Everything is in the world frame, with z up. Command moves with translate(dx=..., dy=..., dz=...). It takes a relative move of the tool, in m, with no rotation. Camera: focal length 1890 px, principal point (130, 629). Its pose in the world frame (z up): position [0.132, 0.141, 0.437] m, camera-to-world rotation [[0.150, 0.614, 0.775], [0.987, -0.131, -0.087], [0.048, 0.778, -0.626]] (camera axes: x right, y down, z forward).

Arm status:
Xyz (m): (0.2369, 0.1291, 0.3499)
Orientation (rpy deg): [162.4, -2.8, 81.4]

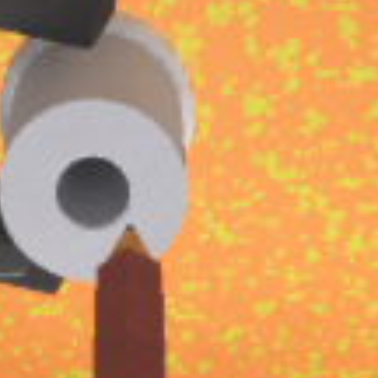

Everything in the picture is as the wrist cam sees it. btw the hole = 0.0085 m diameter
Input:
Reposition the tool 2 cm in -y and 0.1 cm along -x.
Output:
translate(dx=-0.0010, dy=-0.0200, dz=0.0000)
